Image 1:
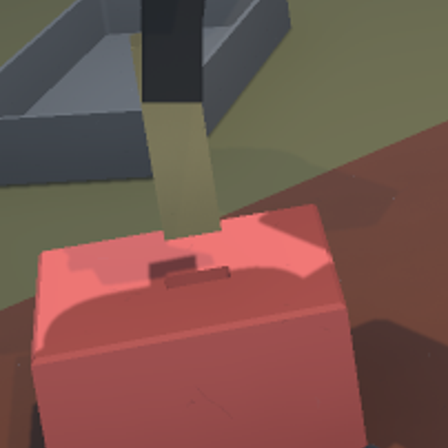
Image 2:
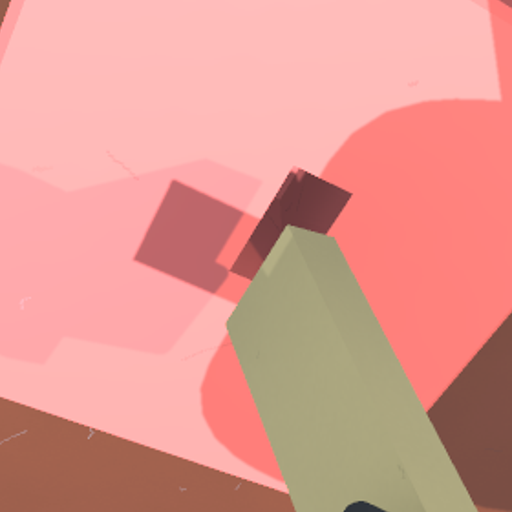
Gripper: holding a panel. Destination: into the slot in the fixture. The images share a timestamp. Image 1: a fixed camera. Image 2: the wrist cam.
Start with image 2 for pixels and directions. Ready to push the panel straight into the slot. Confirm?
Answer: No. Tilt the panel's tail end 15° left and 9° toward the camera, pivoting on its leading end. Move the panel 2 mm right and 2 mm away from the camera. Then slide it straight in.

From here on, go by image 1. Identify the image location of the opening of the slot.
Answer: (197, 277)

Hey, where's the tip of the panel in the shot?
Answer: (192, 228)

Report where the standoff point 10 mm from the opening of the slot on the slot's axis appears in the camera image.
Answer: (192, 244)

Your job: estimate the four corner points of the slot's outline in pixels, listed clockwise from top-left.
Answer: (165, 276), (228, 265), (230, 277), (166, 289)

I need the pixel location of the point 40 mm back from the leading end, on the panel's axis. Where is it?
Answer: (173, 113)

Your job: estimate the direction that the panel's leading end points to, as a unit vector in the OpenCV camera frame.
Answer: [0.08, 0.86, 0.50]

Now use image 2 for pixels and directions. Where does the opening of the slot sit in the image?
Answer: (289, 233)

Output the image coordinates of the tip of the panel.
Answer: (277, 280)

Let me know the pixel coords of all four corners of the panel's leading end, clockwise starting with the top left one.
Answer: (286, 223), (333, 236), (269, 331), (224, 322)

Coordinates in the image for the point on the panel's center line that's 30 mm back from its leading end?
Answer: (365, 475)

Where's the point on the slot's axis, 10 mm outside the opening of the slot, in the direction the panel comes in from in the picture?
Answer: (292, 276)

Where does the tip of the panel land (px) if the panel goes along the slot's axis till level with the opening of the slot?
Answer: (274, 221)

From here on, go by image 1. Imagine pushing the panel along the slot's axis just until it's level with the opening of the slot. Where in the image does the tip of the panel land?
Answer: (199, 273)

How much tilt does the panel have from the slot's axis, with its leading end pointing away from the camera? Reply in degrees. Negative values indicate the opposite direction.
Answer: 17
